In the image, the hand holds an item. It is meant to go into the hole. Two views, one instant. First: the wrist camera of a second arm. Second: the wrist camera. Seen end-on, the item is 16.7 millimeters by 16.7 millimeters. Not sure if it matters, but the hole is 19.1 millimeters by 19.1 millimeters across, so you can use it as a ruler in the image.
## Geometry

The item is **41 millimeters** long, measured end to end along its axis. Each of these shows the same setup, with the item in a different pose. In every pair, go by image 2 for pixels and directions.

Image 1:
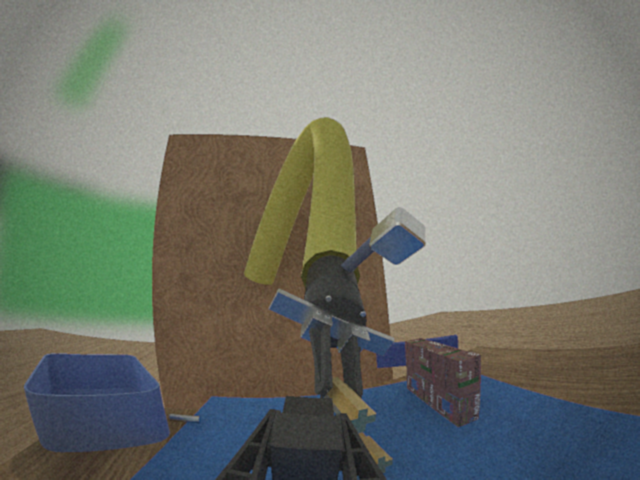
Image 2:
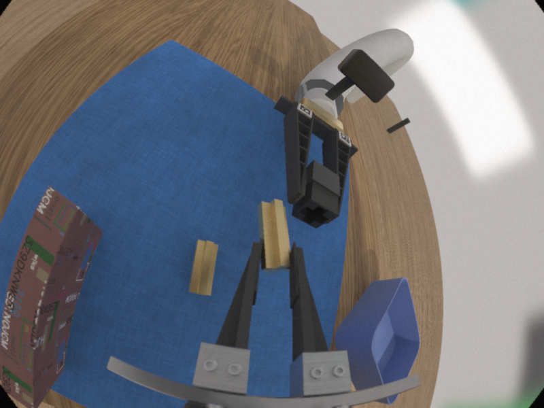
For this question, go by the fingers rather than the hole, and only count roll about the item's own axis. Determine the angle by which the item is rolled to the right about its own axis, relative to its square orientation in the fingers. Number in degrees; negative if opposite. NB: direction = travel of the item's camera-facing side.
24

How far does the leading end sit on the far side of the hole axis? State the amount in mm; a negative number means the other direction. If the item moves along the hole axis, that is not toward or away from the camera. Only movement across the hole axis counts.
-6.9

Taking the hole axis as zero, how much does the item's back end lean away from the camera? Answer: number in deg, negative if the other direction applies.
10

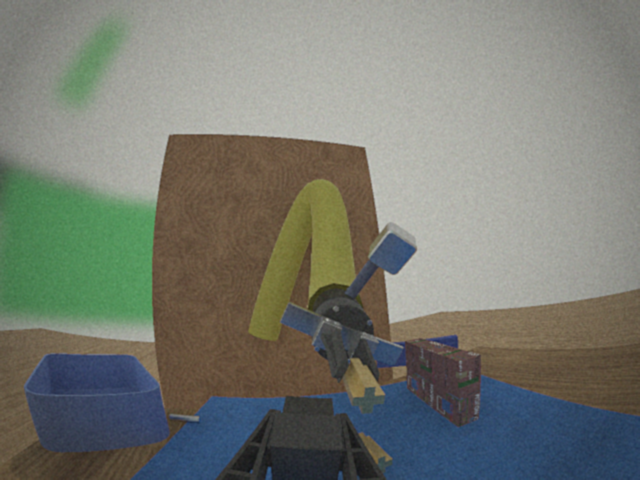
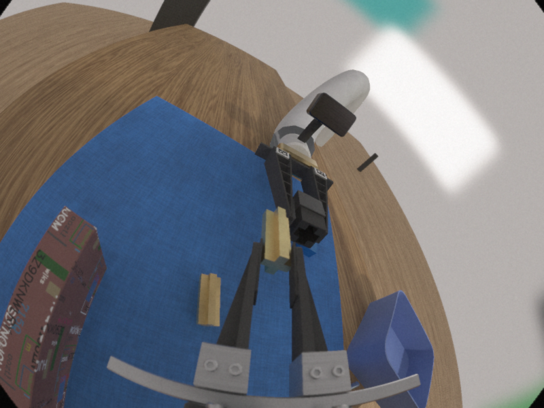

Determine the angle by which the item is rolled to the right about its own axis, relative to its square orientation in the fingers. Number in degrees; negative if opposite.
22

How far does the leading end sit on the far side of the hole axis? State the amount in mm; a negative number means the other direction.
-22.4

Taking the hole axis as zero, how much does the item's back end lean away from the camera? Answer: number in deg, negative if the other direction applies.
3

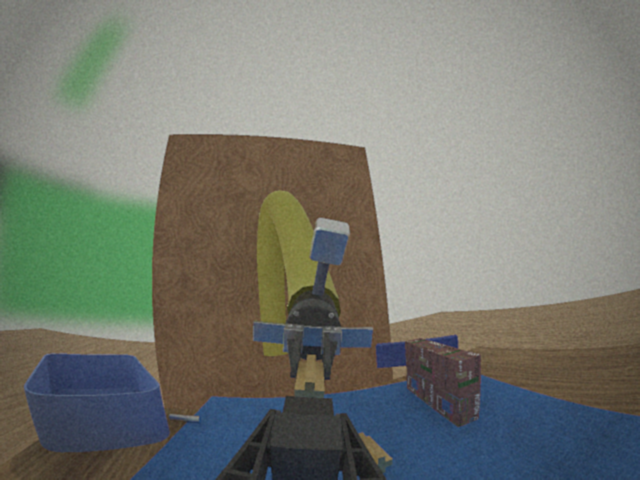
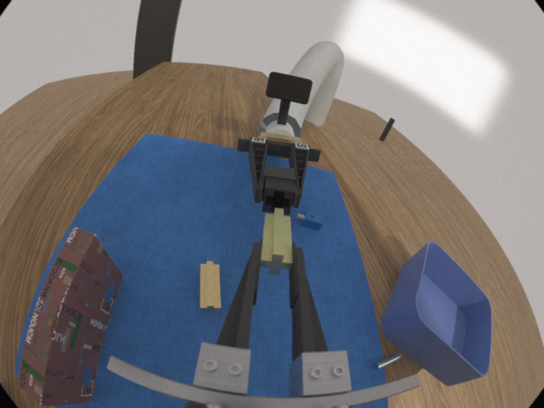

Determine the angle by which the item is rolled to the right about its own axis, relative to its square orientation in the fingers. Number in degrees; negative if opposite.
0

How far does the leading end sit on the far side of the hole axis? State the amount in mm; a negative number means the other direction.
0.0

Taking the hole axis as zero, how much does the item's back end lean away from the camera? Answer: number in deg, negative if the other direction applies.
0

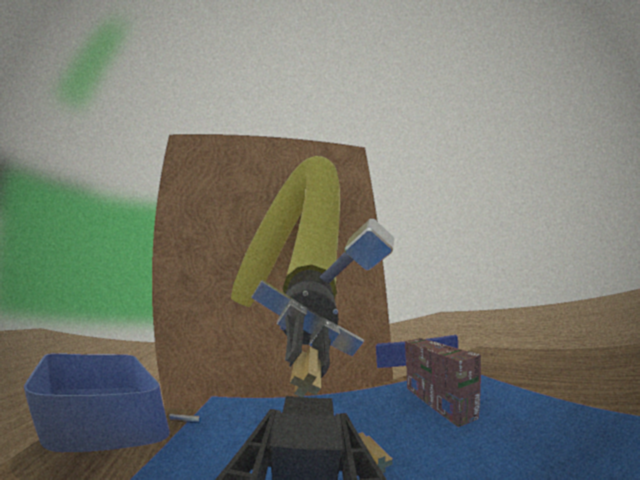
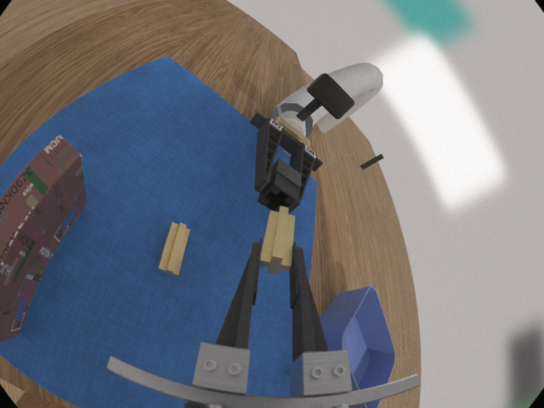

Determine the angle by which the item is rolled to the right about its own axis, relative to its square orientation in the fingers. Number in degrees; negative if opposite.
3

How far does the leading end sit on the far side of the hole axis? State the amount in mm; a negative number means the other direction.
-3.7

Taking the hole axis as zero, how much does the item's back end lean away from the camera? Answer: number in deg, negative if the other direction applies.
0

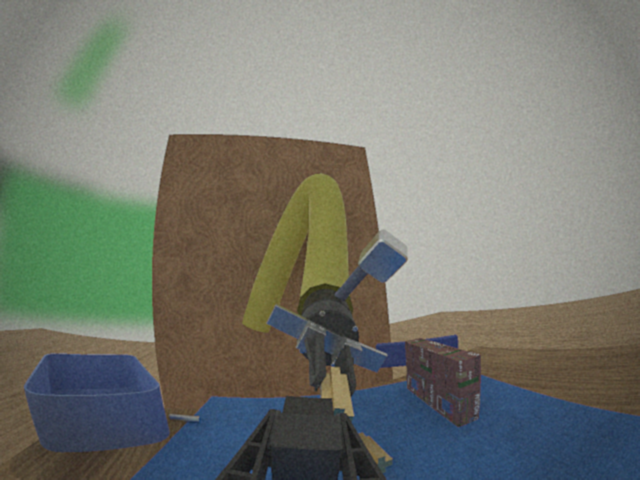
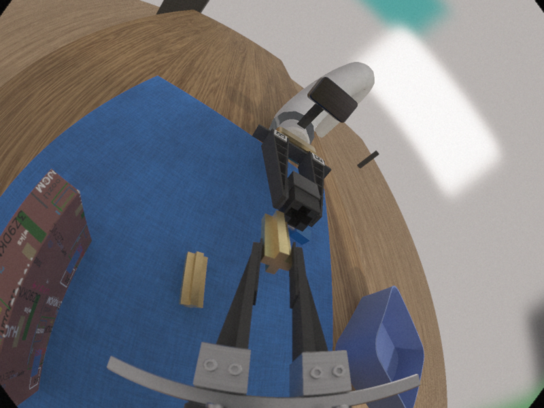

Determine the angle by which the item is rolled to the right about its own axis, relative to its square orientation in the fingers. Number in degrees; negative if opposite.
19

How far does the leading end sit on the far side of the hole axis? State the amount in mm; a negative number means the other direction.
-2.0

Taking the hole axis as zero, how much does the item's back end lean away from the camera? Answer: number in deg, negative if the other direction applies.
-7

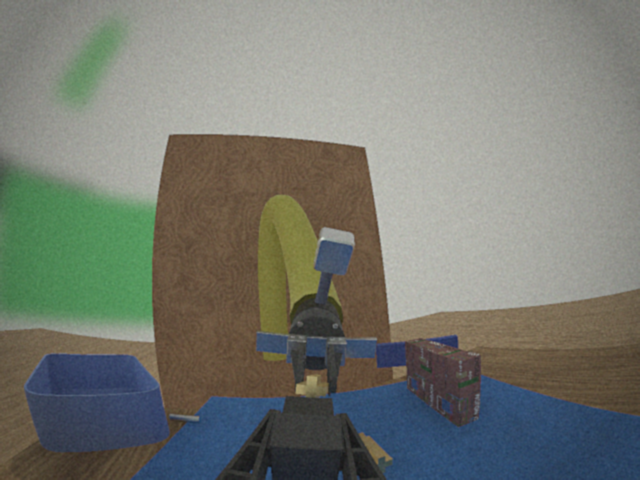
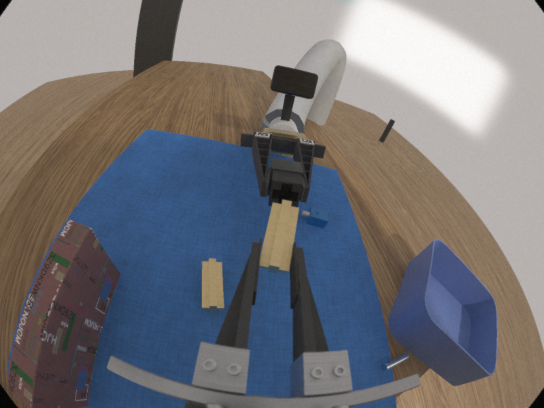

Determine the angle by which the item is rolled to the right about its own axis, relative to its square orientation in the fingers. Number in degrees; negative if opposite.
-1

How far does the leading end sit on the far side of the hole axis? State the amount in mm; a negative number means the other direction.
-3.1

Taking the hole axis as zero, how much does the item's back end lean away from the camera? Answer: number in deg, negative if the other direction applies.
24
